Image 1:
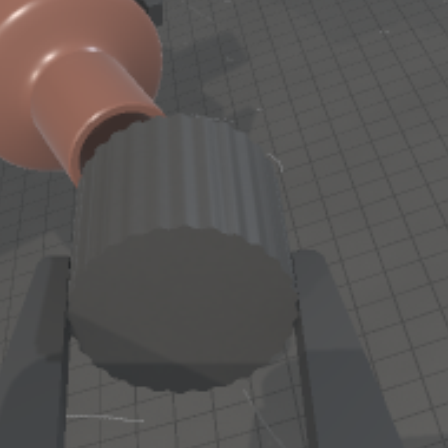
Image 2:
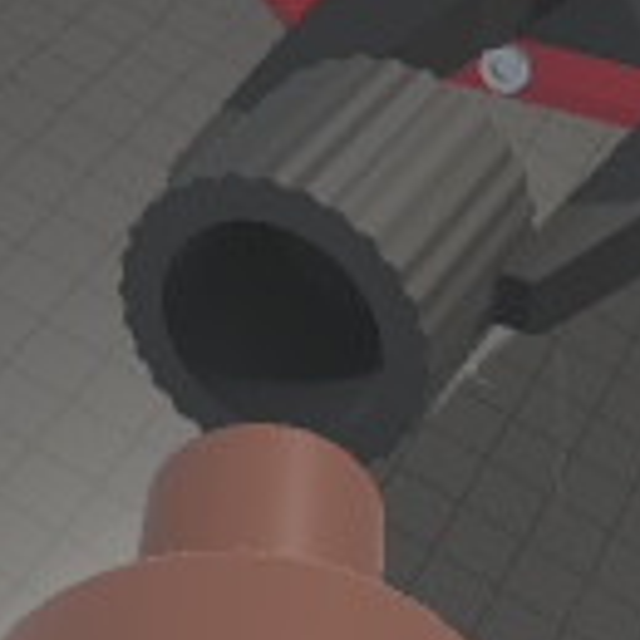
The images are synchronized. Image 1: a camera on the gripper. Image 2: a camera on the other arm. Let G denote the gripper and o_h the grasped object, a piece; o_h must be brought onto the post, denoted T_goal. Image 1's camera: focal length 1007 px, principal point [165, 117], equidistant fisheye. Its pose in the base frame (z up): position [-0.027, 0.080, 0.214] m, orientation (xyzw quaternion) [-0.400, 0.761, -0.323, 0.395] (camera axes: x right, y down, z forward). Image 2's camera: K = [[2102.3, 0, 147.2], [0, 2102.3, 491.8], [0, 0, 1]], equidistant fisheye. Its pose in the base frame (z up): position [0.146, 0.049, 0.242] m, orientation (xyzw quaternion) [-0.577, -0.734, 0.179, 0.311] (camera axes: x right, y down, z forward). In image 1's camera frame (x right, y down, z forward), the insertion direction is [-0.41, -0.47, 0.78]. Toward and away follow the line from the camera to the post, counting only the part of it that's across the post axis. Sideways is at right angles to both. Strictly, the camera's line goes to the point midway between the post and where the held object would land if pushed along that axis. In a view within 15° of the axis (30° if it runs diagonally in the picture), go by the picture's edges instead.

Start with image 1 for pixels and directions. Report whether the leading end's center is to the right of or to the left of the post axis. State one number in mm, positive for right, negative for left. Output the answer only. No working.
+1.7

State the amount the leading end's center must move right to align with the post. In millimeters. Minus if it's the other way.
-1.7

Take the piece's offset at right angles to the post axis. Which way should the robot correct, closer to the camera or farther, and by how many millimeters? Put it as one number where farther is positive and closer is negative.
+2.0 mm

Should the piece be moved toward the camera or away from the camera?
away from the camera

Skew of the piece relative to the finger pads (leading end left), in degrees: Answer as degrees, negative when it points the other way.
0

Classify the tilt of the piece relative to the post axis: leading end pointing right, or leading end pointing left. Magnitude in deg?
Right, 21°

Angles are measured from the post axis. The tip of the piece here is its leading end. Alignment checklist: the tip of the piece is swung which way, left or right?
right

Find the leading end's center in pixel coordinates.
[178, 199]

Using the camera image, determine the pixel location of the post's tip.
[122, 153]

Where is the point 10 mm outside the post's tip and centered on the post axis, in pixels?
[159, 200]

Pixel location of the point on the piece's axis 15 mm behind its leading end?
[182, 300]

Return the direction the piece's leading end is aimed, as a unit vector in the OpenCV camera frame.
[-0.01, -0.54, 0.84]

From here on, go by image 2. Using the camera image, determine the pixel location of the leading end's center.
[269, 330]

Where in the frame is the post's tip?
[264, 515]

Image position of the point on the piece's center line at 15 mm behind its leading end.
[376, 214]

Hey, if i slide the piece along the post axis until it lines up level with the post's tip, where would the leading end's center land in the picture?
[255, 478]

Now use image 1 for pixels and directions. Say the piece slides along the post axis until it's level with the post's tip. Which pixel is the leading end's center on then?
[125, 133]

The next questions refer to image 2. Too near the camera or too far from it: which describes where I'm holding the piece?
Too near the camera.
